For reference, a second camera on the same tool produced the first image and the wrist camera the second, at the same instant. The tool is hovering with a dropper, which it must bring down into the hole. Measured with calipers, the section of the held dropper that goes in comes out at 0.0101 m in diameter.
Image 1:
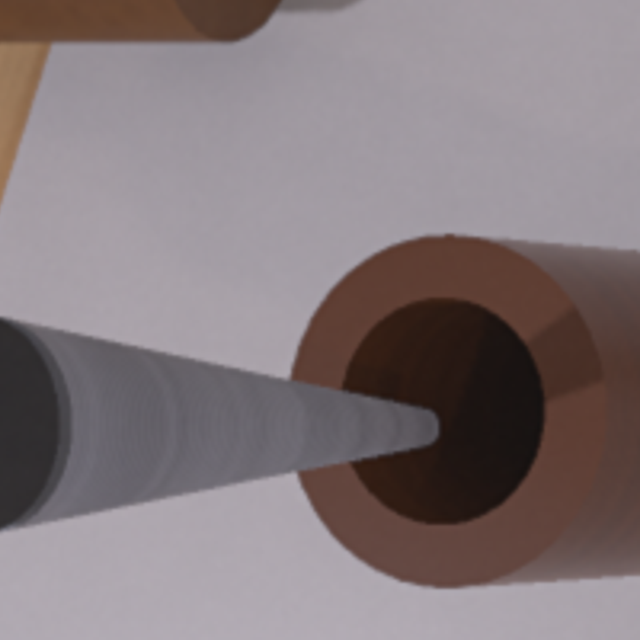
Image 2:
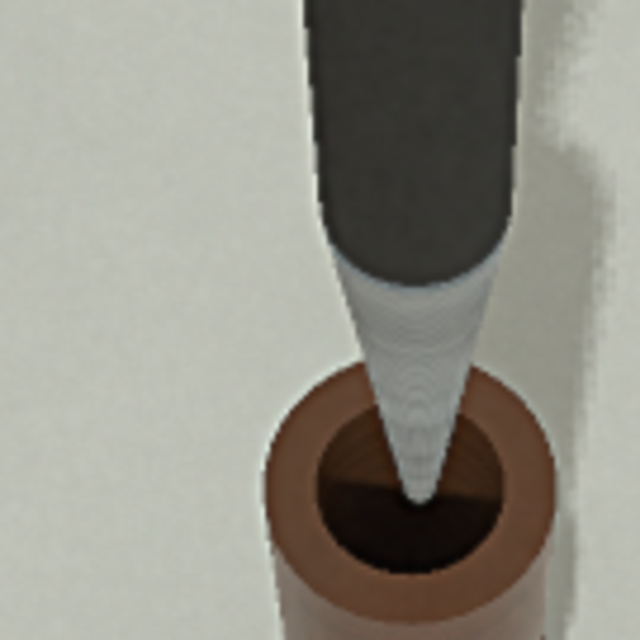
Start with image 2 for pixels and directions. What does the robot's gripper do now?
It's lined up and straight, so slide it straight in.
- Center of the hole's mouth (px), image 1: (439, 411)
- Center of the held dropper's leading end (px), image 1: (422, 427)
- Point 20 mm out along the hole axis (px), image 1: (227, 409)
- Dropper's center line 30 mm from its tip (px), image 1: (84, 425)
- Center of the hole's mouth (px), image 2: (410, 486)
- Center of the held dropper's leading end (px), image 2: (419, 486)
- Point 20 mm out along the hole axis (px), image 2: (407, 355)
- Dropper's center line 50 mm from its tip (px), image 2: (414, 82)
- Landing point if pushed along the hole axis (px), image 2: (419, 495)
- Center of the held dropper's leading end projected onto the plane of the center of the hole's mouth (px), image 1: (436, 427)
